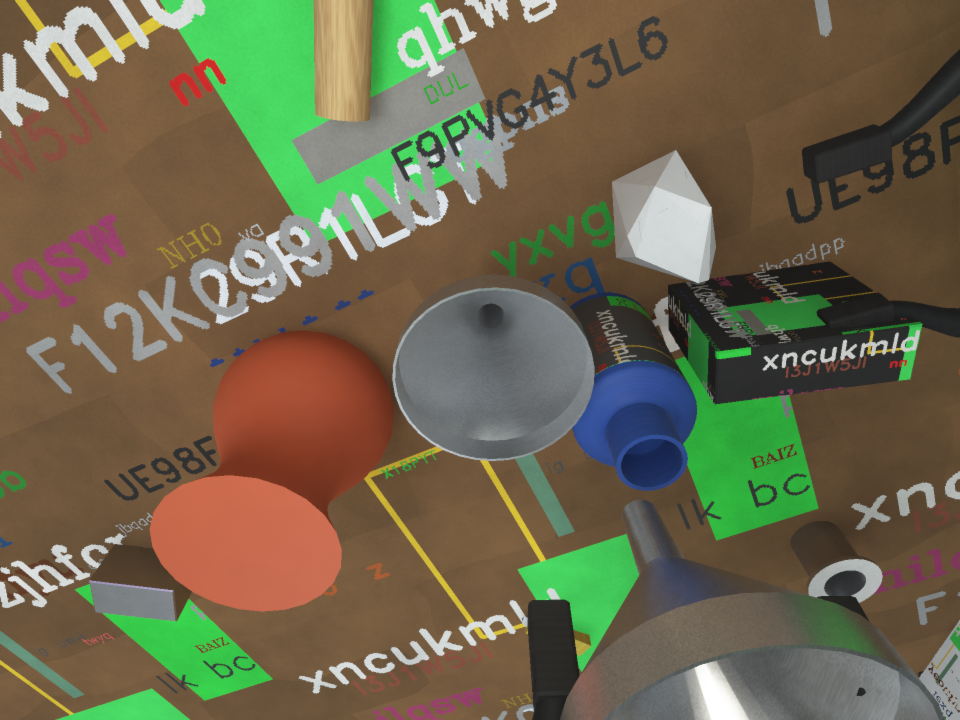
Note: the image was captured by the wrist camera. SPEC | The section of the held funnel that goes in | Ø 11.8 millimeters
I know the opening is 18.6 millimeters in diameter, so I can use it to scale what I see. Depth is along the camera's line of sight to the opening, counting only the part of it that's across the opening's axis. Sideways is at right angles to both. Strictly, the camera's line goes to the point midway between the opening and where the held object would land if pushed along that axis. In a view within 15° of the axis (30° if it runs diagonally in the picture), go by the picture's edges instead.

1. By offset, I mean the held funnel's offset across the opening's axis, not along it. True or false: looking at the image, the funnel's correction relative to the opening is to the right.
True
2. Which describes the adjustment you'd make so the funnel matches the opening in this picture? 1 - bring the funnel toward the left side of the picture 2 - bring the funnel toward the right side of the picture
2
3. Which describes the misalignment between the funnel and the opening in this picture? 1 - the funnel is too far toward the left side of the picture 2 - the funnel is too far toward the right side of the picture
1
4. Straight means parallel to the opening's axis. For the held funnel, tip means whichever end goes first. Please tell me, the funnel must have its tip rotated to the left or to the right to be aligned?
To the right.
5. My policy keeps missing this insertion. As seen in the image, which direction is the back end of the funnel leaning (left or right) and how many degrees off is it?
Right, 3.9 degrees
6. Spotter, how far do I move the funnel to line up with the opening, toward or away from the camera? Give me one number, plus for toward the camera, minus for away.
-4 mm
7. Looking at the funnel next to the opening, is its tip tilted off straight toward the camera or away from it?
Its tip is tilted off away from the camera.
